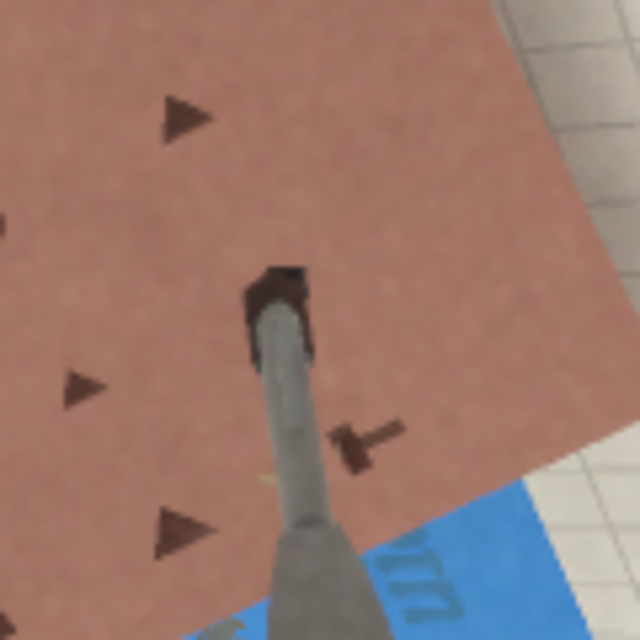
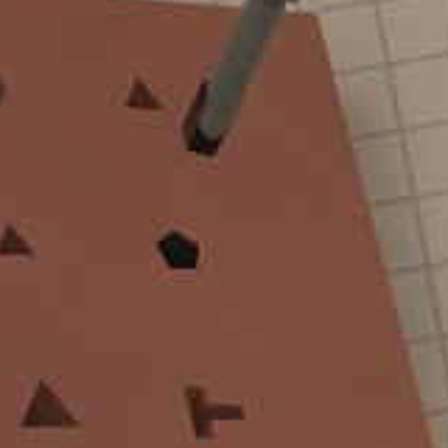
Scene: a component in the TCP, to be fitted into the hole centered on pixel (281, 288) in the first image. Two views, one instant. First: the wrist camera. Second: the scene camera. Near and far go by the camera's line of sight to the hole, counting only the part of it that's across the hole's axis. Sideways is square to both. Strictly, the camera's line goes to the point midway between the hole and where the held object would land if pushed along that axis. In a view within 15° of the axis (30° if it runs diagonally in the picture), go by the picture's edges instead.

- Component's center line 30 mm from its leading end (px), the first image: [318, 591]
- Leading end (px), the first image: [273, 293]

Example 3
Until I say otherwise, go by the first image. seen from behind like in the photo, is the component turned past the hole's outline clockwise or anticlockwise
clockwise

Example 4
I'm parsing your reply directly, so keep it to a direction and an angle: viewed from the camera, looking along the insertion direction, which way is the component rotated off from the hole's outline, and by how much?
clockwise 19°

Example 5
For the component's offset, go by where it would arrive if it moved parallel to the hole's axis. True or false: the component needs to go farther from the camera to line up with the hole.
True

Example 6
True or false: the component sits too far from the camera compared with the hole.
False
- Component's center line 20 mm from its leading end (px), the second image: [257, 20]

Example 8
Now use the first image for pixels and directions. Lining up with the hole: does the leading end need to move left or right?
Right

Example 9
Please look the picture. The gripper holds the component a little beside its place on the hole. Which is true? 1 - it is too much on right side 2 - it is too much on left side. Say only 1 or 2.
2

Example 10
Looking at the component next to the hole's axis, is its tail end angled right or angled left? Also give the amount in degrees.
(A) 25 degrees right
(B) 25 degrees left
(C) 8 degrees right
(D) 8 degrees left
D

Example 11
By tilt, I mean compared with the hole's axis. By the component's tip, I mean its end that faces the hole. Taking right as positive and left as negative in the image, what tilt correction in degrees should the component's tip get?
-8°
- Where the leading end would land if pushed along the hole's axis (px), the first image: [245, 221]
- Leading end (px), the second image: [201, 139]
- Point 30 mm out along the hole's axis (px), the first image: [381, 548]
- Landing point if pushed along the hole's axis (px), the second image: [166, 189]
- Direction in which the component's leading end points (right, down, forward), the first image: [0.00, -0.69, 0.73]
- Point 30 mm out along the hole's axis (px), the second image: [303, 81]

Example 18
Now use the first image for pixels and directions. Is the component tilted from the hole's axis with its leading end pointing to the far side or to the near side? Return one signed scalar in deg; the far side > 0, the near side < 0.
0
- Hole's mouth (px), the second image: [178, 251]

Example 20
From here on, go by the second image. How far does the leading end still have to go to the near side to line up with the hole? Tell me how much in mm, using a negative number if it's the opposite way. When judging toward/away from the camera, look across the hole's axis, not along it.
5.8

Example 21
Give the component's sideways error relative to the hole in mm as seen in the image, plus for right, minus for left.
-4.6 mm

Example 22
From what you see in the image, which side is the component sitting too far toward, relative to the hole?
The left
